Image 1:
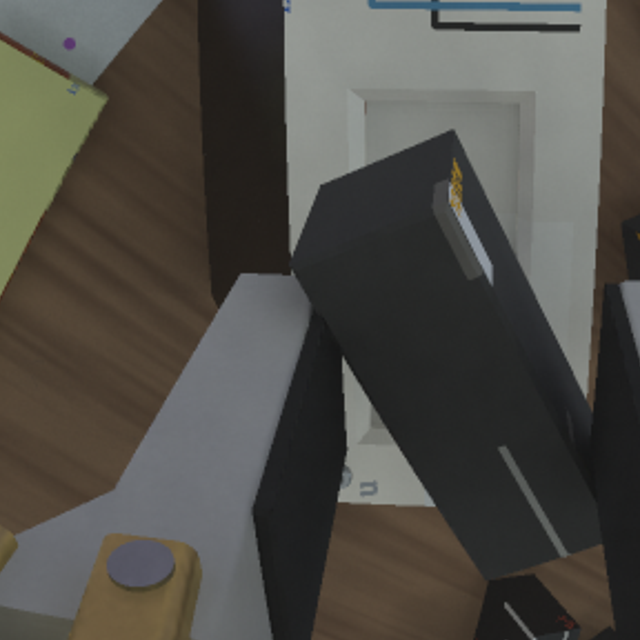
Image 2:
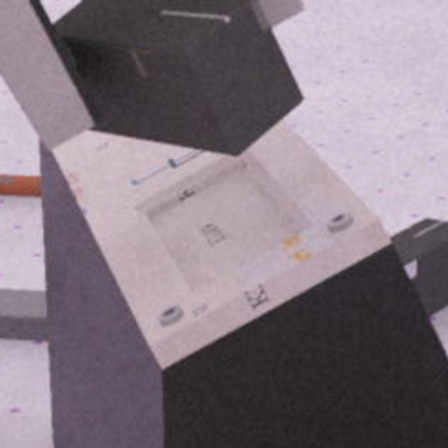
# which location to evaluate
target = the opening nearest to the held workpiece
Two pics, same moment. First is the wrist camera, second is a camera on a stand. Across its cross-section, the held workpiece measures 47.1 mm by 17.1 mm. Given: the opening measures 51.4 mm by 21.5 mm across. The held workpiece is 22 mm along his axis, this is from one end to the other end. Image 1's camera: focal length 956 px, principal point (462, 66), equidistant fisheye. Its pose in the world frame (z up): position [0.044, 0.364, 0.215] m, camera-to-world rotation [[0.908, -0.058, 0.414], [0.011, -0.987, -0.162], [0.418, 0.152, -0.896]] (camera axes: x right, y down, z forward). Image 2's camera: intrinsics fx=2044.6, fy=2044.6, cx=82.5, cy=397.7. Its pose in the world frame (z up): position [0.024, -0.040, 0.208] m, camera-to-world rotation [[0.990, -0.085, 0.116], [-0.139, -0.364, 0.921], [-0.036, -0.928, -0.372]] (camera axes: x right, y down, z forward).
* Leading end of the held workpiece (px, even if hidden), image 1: (470, 317)
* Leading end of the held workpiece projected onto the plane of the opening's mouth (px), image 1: (472, 265)
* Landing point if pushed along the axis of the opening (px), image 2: (234, 200)
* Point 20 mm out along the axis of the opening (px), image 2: (166, 123)
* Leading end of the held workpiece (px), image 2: (191, 117)
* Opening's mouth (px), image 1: (440, 281)
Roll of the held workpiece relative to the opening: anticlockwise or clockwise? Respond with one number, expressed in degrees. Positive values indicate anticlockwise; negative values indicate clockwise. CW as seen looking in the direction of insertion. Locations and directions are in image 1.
25
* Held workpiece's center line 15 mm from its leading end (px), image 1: (469, 386)
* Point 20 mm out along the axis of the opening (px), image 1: (433, 343)
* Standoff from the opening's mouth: 18 mm
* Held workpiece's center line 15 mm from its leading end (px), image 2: (155, 47)
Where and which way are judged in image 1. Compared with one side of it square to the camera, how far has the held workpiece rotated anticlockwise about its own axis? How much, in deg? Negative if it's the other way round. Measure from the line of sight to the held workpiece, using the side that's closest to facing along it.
25
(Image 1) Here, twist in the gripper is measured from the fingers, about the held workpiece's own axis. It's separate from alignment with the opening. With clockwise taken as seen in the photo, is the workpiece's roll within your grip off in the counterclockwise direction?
Yes
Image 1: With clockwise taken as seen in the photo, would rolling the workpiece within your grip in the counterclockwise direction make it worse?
Yes
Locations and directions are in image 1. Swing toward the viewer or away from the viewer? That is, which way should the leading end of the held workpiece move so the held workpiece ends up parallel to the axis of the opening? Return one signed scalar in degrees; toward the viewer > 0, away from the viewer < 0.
-6
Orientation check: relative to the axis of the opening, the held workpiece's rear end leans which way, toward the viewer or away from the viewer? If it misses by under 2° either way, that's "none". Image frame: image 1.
Away
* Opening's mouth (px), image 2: (215, 216)
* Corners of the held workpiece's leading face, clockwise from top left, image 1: (328, 185), (451, 133), (596, 429), (487, 467)
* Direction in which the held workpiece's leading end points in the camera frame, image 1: [0.02, -0.27, 0.96]
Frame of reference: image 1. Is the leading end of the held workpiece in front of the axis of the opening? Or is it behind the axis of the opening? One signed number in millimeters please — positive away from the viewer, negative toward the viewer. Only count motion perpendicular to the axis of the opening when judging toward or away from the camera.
-3
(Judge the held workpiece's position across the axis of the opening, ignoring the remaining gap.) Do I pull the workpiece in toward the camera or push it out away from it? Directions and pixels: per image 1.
Push it out away from the camera, 3 mm.
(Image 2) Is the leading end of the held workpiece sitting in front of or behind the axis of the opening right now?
Behind
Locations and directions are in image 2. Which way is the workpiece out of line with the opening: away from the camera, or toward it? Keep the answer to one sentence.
It is out of line away from the camera.
